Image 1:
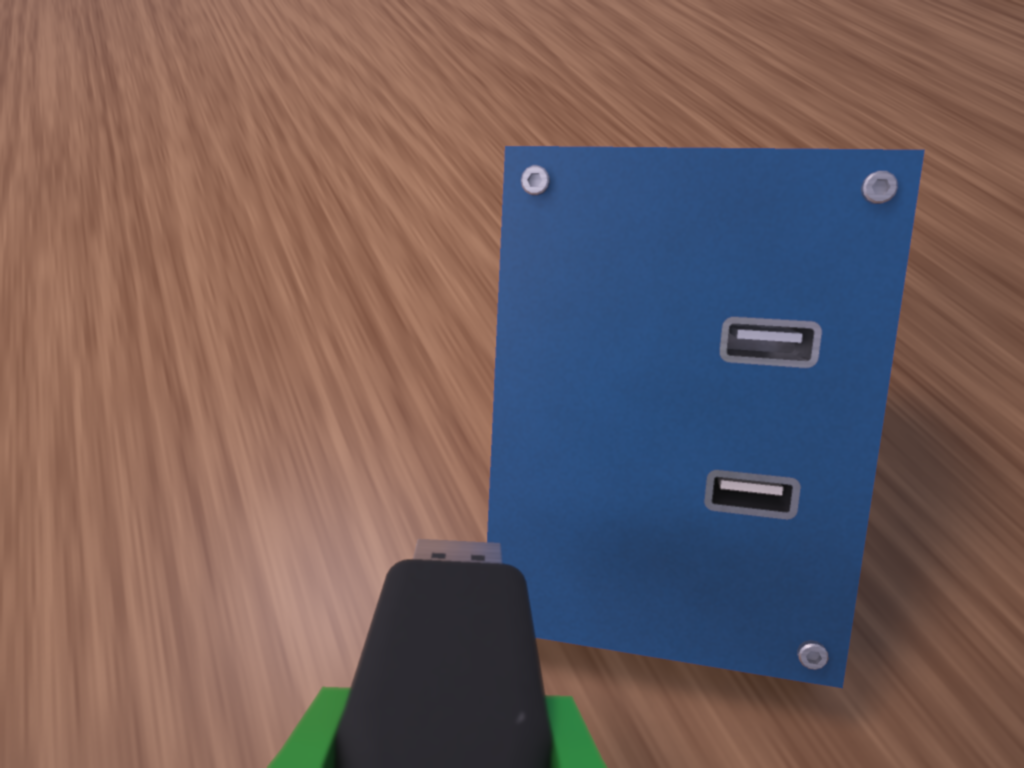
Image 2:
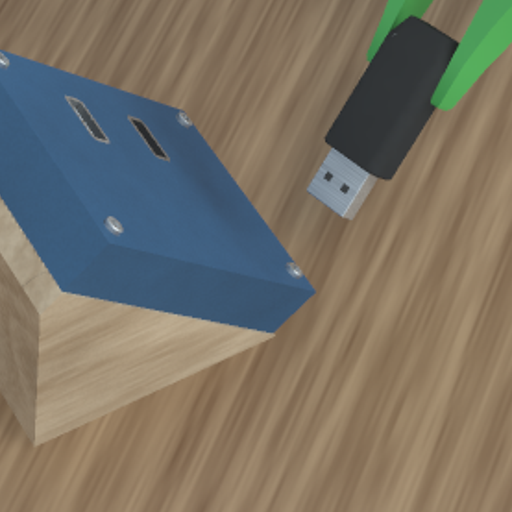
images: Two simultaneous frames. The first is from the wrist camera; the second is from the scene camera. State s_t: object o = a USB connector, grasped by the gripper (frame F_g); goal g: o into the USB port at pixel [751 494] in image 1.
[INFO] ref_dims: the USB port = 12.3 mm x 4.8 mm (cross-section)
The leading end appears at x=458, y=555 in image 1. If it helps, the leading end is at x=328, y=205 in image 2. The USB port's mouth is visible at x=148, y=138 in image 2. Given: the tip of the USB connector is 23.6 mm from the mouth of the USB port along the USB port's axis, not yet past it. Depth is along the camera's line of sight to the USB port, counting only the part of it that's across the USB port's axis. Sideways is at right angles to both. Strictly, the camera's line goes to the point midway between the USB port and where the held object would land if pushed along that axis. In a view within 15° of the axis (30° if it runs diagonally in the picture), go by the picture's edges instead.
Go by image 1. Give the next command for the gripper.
Tilt the USB connector's rear end 15.0 deg left and 2.0 deg to the far side, pivoting on its leading end. Shift the USB connector 4.2 cm right and 0.9 cm to the near side. Then push it straight in.
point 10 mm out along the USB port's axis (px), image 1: x=762, y=516
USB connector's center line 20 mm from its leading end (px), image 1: x=453, y=629
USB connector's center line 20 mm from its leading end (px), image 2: x=375, y=130
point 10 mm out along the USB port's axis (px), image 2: x=176, y=109
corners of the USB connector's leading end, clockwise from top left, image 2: x=305, y=190, x=315, y=193, x=352, y=220, x=342, y=217
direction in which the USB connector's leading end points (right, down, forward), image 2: [-0.47, 0.84, 0.25]
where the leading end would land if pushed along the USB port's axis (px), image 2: x=257, y=274
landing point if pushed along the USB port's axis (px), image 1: x=496, y=500

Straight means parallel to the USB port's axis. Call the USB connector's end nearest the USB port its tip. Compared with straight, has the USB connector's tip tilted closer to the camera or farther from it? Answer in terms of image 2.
Closer to the camera.

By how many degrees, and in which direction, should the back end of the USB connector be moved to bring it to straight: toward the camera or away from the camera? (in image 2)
6.5°, toward the camera
